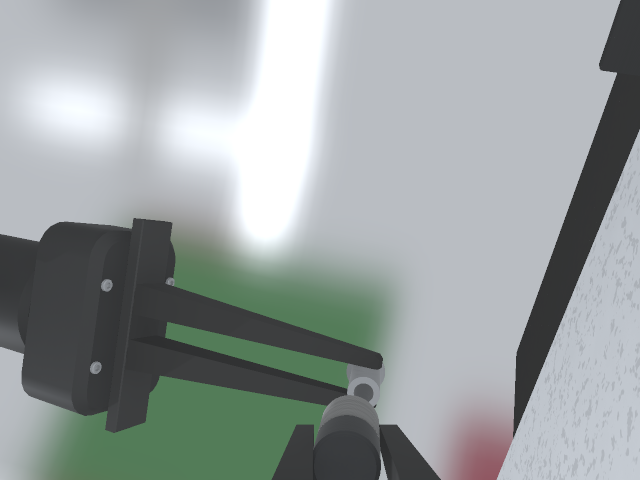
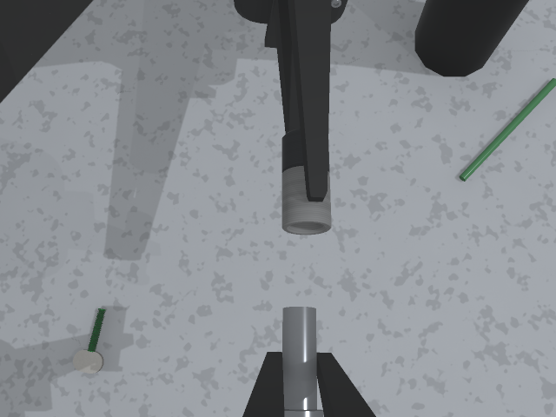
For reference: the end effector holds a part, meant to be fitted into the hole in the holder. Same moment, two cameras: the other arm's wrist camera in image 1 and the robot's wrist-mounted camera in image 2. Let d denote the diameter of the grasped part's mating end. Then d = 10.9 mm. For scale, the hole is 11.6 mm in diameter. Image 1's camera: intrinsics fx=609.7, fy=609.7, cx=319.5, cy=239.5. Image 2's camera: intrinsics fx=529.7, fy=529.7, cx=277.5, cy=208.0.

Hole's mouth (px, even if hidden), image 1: [350, 423]
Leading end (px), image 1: [363, 393]
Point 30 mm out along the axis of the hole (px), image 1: [353, 397]
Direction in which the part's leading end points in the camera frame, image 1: [-0.10, 0.01, -1.00]
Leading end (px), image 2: [299, 308]
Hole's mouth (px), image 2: [306, 228]
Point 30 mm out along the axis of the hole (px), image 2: [308, 318]
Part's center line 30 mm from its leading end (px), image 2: [299, 406]
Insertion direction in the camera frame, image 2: [0.00, -0.95, 0.32]
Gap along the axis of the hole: 2.64 cm
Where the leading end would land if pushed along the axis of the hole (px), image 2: [298, 231]
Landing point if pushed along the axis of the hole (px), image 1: [362, 416]
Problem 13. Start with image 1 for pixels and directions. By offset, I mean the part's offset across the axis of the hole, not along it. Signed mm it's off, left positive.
-3.3 mm
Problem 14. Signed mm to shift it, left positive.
3.3 mm
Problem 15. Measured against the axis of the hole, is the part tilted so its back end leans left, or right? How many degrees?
Right, 0.7°
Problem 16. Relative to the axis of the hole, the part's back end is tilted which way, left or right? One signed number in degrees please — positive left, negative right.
-0.7
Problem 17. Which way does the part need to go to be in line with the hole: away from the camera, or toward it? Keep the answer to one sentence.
It needs to go away from the camera.
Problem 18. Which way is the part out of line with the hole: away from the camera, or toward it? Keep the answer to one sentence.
It is out of line toward the camera.
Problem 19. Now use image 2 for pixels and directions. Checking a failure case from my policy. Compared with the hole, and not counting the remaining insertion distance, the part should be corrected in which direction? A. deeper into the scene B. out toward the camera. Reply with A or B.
B
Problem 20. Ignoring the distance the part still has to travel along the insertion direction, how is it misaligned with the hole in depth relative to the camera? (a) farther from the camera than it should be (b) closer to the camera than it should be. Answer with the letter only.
a
